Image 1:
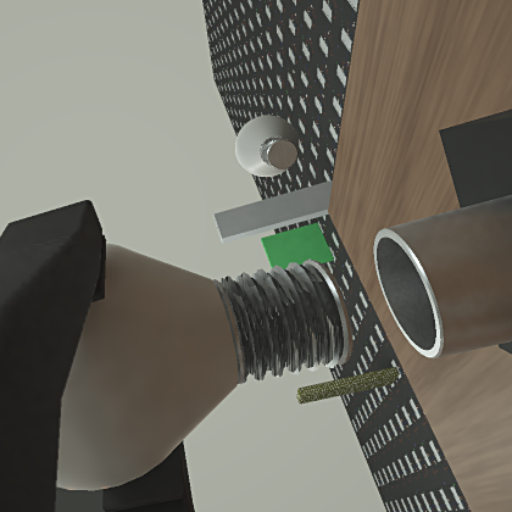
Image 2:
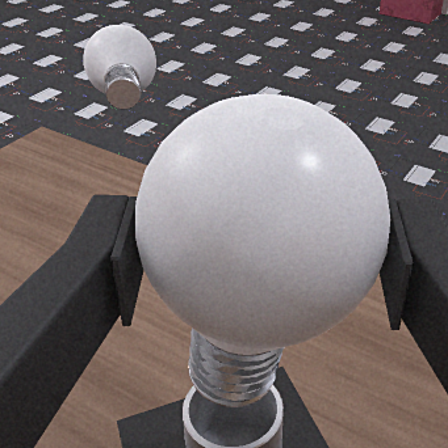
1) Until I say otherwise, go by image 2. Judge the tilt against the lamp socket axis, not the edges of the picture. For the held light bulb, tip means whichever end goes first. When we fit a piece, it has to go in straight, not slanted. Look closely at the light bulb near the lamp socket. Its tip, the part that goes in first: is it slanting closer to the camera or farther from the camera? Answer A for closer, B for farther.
B

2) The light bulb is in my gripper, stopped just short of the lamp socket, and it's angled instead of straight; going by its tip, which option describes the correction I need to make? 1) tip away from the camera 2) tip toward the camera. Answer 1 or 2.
2

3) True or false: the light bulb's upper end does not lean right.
false

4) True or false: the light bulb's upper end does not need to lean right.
true

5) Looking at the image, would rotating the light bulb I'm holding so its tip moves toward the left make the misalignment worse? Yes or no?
Yes
